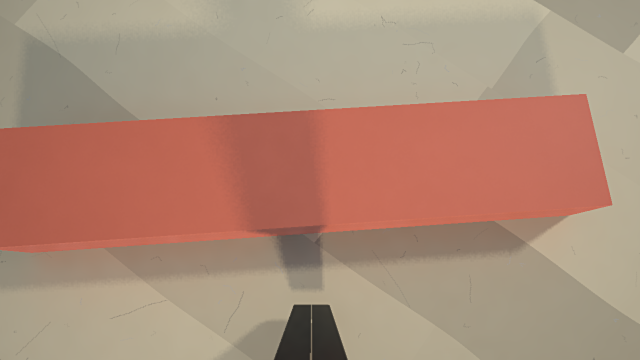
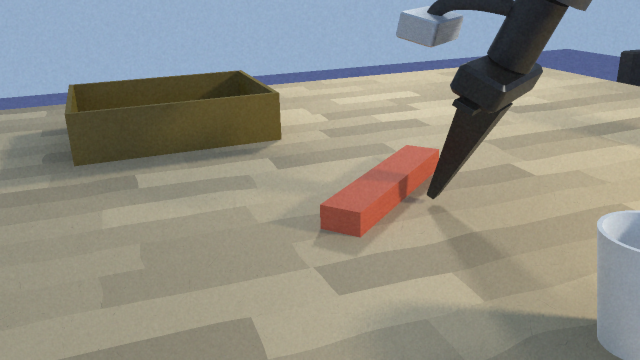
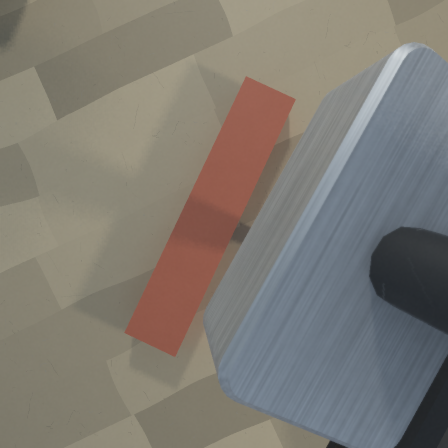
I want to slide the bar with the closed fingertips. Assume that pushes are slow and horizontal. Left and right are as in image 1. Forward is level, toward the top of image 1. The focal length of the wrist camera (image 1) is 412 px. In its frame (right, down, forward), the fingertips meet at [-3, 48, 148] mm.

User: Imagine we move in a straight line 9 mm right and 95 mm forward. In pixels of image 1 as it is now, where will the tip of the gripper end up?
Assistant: [334, 74]

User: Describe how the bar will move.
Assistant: It slides, and turns counterclockwise by about 20° (seen from above).
